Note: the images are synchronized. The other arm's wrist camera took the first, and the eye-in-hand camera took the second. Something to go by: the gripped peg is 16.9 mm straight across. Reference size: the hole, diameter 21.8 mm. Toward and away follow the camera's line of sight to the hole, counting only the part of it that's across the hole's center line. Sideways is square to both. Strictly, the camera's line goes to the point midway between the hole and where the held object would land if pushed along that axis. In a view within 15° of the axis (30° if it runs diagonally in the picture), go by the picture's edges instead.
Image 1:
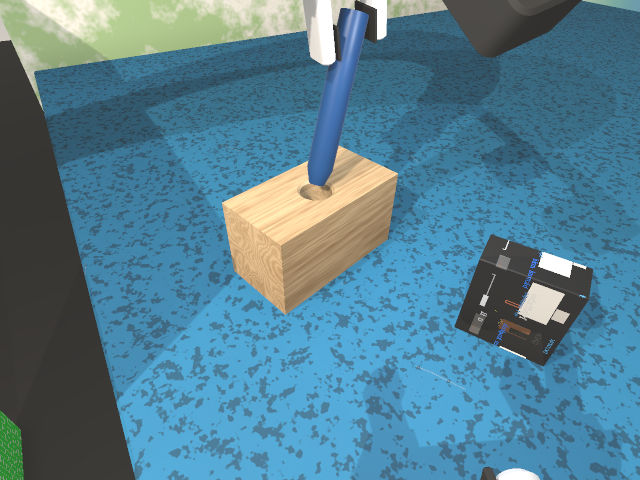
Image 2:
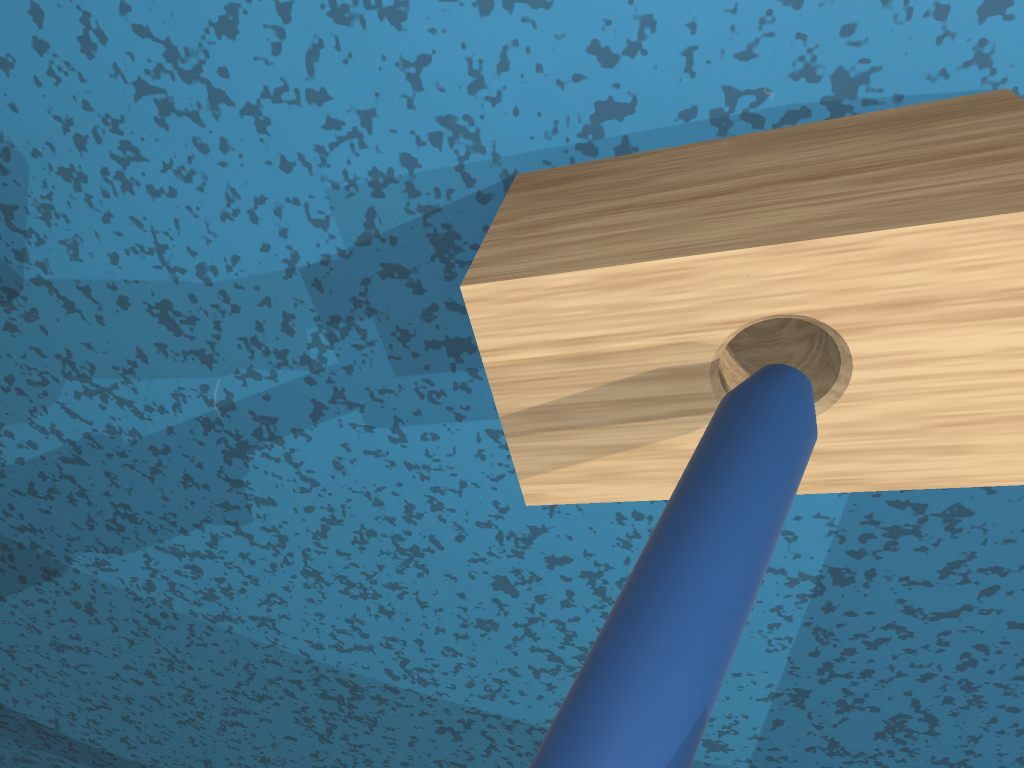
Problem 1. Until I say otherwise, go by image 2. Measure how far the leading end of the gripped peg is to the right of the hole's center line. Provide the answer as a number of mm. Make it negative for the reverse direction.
0.1
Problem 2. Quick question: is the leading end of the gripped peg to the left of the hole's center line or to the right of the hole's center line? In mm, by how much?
Right, 0.1 mm
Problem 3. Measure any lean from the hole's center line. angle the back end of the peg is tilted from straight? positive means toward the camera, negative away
-2°
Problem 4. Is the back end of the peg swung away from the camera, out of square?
Yes
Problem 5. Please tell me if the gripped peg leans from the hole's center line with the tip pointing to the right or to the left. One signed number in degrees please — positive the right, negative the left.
23
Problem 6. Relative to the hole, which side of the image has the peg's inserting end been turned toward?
Right
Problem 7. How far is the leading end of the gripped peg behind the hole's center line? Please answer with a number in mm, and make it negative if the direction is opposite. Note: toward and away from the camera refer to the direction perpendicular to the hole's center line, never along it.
-0.5
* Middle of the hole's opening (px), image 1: [316, 189]
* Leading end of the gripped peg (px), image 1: [316, 183]
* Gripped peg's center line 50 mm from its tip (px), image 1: [333, 105]
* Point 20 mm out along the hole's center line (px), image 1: [316, 163]
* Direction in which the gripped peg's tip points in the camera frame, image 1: [-0.22, 0.91, 0.35]
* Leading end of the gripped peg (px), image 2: [783, 386]
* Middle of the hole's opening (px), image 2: [779, 373]
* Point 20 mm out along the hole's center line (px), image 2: [793, 441]
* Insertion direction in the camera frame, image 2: [0.18, -0.58, 0.80]
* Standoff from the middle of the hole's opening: 5.0 mm
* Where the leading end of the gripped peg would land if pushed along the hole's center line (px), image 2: [779, 370]
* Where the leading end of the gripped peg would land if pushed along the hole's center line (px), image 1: [316, 189]
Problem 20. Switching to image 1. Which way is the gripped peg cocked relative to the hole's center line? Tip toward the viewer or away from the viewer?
Toward
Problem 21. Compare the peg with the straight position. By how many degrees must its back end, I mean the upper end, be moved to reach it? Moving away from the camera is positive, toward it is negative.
-20°
